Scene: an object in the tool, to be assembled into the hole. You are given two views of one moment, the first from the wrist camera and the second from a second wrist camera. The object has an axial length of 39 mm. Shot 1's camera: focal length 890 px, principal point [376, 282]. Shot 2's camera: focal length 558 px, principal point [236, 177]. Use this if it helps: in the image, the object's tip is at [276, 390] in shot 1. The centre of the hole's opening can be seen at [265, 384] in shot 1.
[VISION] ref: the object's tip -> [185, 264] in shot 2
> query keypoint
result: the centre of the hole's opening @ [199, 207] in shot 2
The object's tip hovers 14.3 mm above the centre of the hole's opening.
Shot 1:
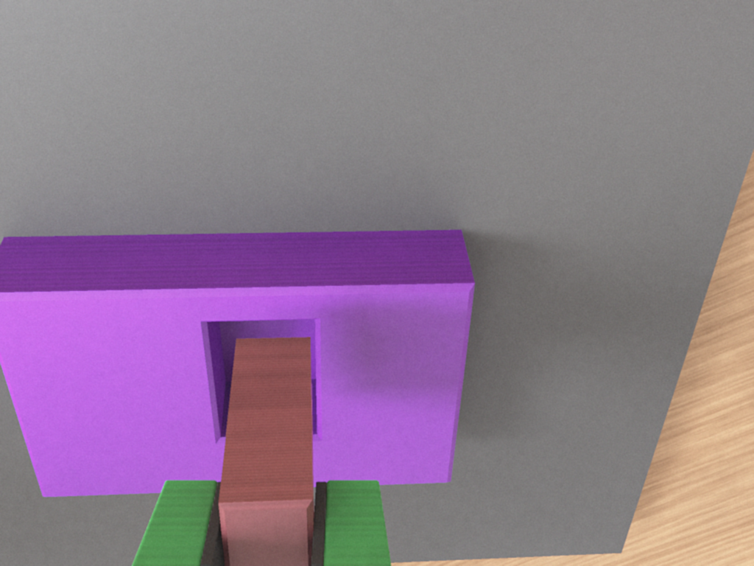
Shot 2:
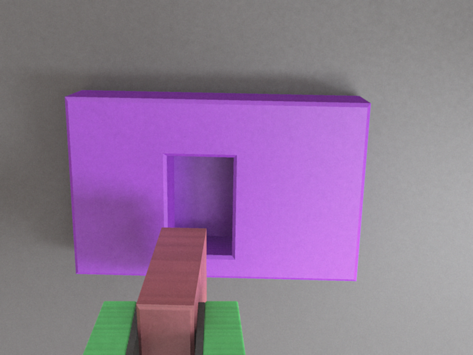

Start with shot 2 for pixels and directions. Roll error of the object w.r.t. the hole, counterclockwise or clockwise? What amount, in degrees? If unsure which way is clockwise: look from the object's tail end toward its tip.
0°
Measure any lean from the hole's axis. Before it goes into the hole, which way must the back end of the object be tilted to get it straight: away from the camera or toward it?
The back end must be tilted 6° toward the camera.
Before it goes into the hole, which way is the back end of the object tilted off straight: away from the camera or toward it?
The back end is tilted 6° away from the camera.
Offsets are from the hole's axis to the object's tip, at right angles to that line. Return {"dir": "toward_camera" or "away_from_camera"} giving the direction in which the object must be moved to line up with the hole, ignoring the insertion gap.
{"dir": "toward_camera"}
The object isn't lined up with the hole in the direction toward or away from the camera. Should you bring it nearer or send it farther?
Nearer
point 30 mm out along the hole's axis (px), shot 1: [259, 506]
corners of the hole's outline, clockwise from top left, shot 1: [206, 325], [314, 322], [317, 437], [220, 440]
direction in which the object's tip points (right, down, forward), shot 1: [-0.07, -0.53, 0.84]
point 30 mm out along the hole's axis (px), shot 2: [190, 244]
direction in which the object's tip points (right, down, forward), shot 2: [0.02, -0.36, 0.93]
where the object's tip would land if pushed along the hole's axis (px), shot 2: [190, 245]
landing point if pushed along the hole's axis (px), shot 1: [278, 337]
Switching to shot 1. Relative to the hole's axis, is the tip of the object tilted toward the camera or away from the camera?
away
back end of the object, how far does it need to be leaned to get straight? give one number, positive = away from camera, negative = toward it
+6°
